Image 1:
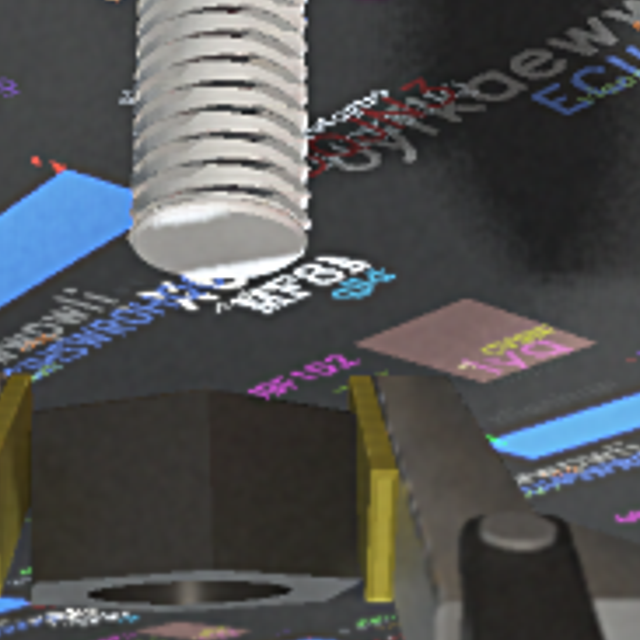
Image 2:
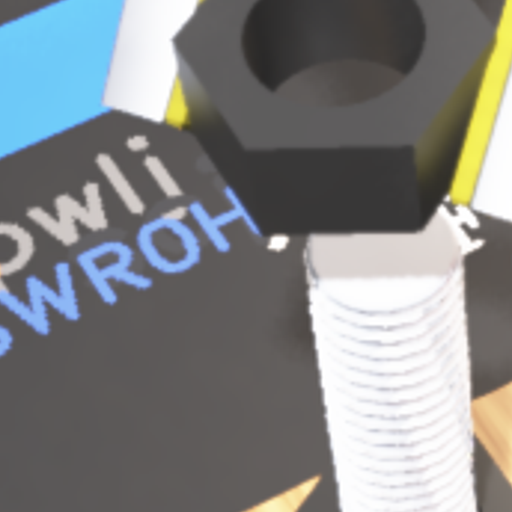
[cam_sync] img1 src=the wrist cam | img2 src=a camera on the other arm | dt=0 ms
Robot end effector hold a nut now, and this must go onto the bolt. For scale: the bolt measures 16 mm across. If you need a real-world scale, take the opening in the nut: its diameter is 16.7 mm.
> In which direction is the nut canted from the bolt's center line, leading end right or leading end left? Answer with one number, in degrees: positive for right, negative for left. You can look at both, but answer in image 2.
0
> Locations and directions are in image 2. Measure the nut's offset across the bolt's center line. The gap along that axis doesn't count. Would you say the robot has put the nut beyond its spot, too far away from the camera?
Yes
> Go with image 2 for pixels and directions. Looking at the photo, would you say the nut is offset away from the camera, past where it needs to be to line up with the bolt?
Yes
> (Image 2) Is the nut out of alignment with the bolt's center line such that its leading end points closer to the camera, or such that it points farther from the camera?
farther
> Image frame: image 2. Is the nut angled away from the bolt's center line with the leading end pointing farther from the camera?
yes
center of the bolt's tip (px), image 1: (218, 246)
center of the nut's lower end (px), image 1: (185, 430)
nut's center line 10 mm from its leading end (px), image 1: (188, 549)
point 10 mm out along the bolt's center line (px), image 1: (217, 354)
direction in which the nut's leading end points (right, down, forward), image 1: [-0.04, -0.98, 0.20]
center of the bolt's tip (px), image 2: (382, 247)
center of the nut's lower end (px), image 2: (345, 127)
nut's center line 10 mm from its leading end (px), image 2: (336, 60)
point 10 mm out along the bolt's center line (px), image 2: (375, 181)
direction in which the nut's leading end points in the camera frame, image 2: [0.01, 0.55, 0.84]
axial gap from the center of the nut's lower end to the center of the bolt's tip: 16.8 mm
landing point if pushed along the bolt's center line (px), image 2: (358, 240)
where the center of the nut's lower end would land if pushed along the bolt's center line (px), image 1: (188, 246)
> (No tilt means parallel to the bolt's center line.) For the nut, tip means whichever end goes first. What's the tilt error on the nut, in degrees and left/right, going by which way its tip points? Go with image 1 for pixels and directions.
2° left
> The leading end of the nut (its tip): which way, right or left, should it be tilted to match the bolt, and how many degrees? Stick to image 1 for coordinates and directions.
Right, 2°
